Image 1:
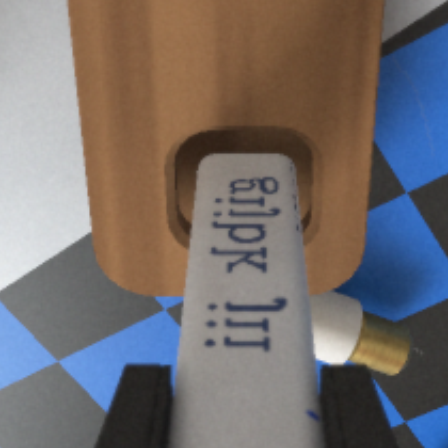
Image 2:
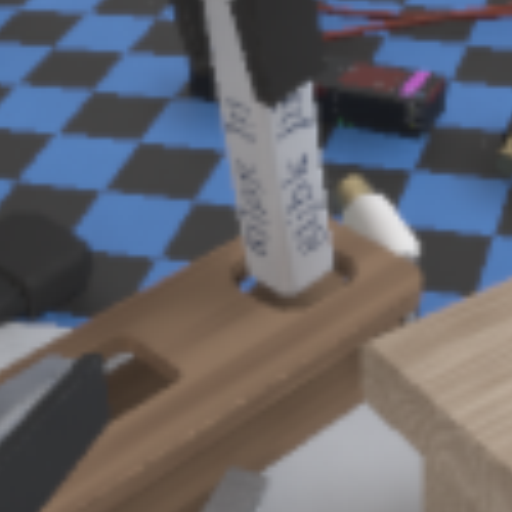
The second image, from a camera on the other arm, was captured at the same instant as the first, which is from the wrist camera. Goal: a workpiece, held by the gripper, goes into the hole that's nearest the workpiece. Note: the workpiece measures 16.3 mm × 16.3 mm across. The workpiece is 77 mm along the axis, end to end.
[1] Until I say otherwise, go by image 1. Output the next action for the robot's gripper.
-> Swing the workpiece's back end 5° away from the camera, pivoting on its tip. Then push it straight in.
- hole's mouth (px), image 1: (244, 194)
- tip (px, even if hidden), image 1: (246, 195)
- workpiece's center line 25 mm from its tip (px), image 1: (246, 278)
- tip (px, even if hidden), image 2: (291, 268)
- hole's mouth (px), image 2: (293, 271)
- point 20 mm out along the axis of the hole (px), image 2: (288, 200)
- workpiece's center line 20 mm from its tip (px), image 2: (280, 201)
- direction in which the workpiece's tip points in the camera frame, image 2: [0.00, 0.78, 0.63]
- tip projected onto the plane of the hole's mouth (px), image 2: (291, 271)
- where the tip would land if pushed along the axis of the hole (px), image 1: (246, 192)
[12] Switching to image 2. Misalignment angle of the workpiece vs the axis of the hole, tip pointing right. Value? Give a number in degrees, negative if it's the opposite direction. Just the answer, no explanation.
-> 4
